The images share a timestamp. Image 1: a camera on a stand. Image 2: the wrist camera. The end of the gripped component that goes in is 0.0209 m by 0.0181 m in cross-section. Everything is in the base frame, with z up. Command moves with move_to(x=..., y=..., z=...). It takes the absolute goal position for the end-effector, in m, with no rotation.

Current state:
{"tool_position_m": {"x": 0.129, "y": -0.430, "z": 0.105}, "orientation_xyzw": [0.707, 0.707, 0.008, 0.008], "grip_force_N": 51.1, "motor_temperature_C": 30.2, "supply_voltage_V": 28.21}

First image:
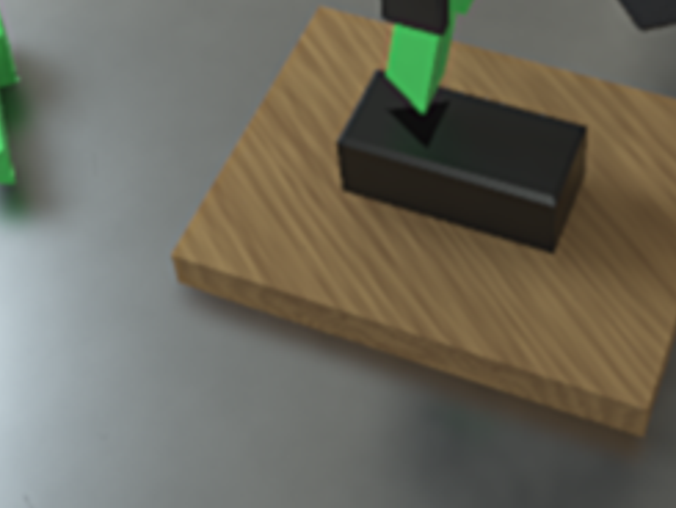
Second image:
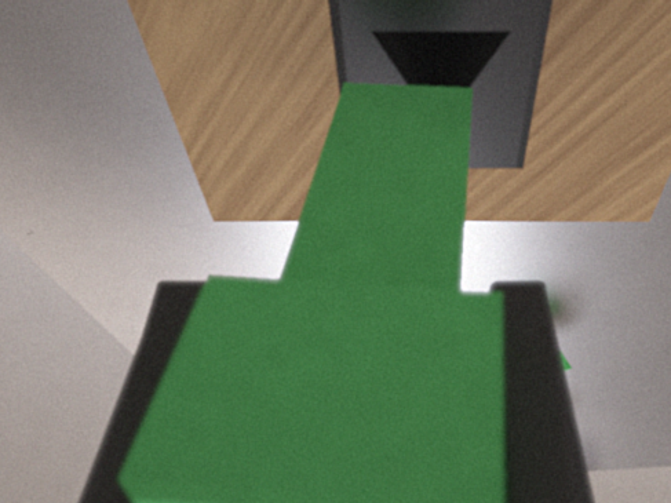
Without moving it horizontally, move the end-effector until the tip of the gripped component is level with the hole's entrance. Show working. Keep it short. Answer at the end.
Now at {"x": 0.129, "y": -0.430, "z": 0.105}
Move by {"x": 0.000, "y": 0.000, "z": -0.010}
x: 0.129 + 0.000 = 0.129
y: -0.430 + 0.000 = -0.430
z: 0.105 - 0.010 = 0.095
Answer: move_to(x=0.129, y=-0.430, z=0.095)

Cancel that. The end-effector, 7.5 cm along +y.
move_to(x=0.129, y=-0.355, z=0.105)
